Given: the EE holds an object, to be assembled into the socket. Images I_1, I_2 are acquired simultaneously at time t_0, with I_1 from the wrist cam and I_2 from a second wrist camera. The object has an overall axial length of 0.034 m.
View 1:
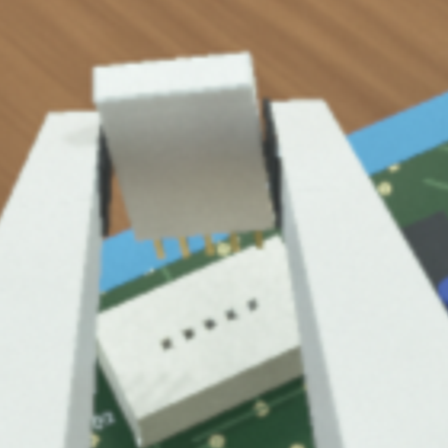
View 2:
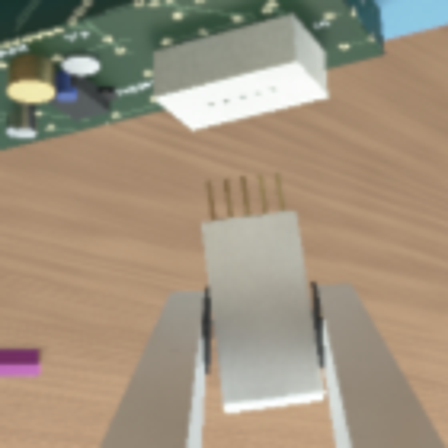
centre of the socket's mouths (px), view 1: (210, 324)
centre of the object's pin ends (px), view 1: (210, 251)
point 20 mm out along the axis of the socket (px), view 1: (204, 231)
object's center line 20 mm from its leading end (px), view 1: (189, 154)
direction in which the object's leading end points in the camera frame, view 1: [0.10, 0.58, 0.81]
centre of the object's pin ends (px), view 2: (242, 177)
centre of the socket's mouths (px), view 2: (241, 97)
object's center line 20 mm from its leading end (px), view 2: (260, 305)
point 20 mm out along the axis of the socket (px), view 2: (248, 222)
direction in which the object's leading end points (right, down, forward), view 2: [-0.13, -0.91, 0.40]
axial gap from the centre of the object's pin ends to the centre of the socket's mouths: 12.0 mm
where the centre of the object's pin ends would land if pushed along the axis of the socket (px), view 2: (238, 104)
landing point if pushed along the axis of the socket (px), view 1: (213, 305)
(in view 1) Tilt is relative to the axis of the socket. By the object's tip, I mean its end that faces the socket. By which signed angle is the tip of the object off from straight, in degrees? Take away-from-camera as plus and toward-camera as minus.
+2°
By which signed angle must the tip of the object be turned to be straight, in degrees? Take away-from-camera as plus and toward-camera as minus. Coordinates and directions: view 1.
-2°
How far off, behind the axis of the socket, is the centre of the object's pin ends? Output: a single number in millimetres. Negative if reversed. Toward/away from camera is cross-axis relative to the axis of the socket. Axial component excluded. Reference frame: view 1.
2.2
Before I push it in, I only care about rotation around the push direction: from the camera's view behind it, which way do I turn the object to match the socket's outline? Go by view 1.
Counterclockwise
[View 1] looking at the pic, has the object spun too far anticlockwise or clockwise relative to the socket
clockwise
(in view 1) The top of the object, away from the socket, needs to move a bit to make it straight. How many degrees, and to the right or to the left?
4° to the right
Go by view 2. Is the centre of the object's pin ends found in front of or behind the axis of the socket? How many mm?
2.2 mm behind
